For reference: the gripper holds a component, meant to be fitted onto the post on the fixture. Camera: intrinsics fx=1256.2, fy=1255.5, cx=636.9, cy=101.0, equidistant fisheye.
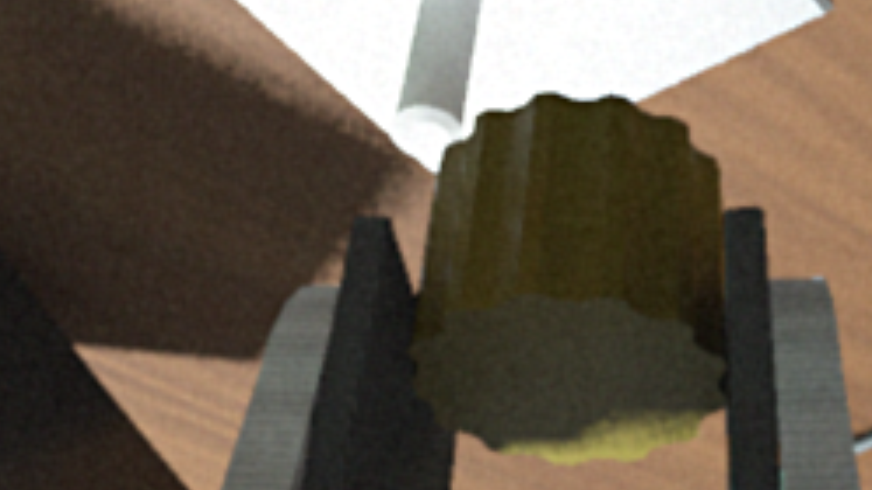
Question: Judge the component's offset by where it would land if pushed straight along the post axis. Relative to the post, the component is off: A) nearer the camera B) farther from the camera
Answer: A
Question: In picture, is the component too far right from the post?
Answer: Yes
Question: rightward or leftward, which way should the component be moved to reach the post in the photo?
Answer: leftward
